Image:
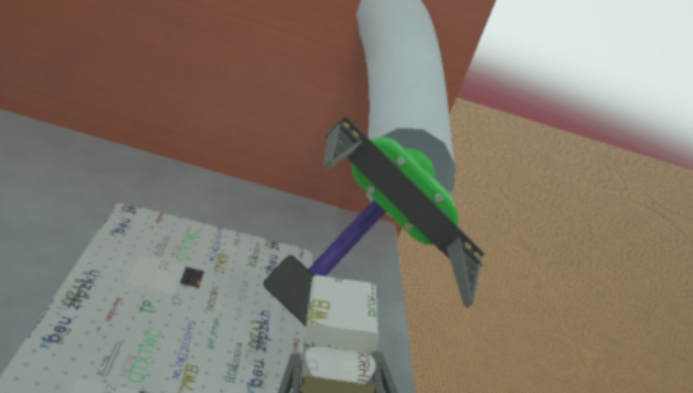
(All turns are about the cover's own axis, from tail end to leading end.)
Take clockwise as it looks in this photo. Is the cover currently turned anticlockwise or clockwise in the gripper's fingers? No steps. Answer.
clockwise
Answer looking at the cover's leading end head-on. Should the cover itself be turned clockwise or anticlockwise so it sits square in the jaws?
clockwise
